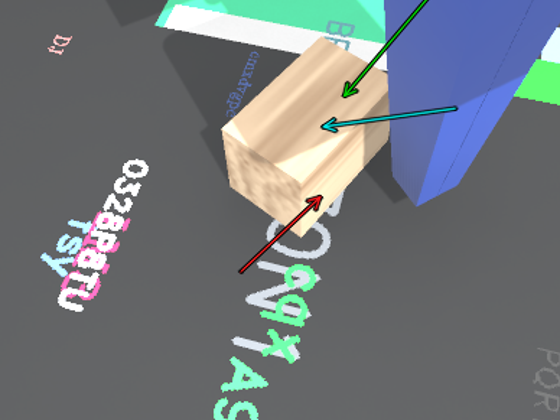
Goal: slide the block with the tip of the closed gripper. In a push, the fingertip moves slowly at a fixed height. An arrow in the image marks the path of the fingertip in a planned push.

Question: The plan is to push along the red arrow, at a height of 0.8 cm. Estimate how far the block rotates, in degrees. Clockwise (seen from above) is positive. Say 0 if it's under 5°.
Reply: -21
